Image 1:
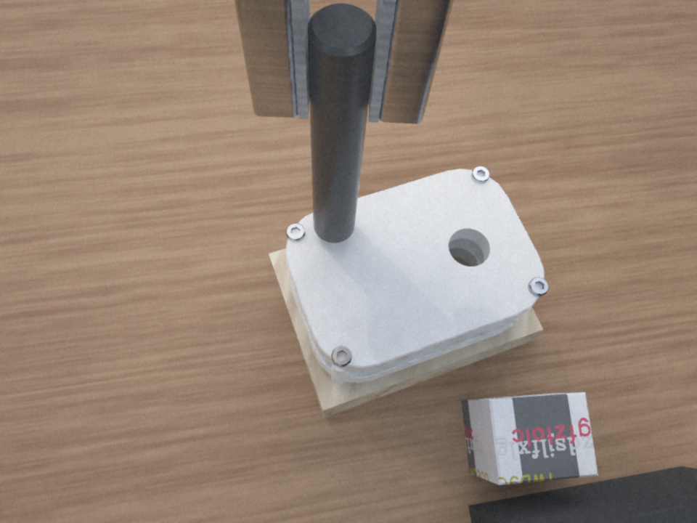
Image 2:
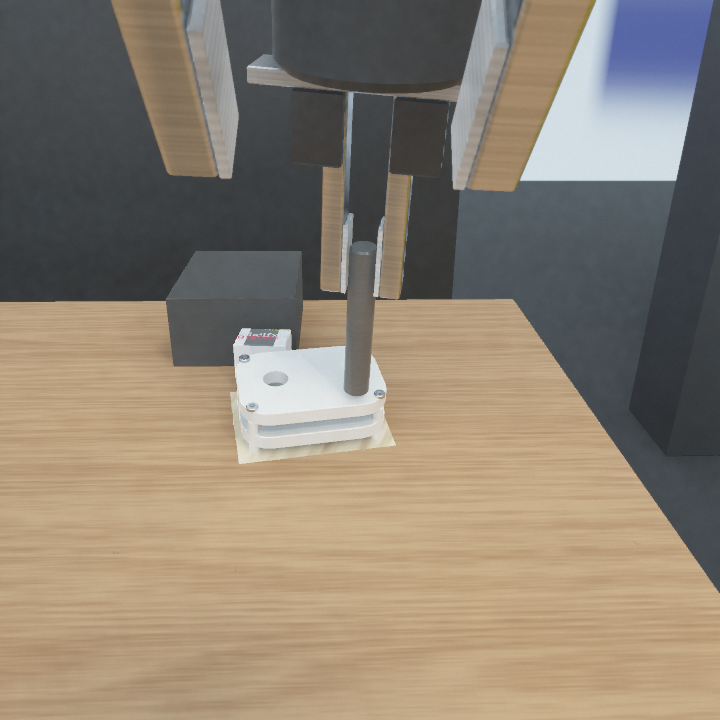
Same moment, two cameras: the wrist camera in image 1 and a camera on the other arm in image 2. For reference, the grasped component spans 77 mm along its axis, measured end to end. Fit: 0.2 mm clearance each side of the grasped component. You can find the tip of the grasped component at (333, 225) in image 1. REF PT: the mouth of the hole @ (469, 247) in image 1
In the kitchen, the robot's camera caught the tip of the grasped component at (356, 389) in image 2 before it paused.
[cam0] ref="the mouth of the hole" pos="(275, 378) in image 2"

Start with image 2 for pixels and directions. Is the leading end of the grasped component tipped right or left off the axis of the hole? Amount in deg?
0°
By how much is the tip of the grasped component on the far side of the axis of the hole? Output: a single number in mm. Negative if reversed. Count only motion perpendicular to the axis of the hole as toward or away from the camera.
-12.0
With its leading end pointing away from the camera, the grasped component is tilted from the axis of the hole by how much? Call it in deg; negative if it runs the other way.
+1
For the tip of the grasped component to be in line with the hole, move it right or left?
left
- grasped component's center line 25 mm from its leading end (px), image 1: (335, 181)
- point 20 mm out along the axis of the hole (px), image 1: (486, 216)
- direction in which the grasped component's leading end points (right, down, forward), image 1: [-0.04, 0.39, 0.92]
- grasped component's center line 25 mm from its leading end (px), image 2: (358, 347)
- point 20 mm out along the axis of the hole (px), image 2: (274, 345)
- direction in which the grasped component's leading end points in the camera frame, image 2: [-0.04, 0.81, 0.59]
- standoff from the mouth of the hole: 3.0 mm
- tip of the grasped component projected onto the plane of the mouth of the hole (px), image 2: (355, 394)
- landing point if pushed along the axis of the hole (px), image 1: (333, 230)
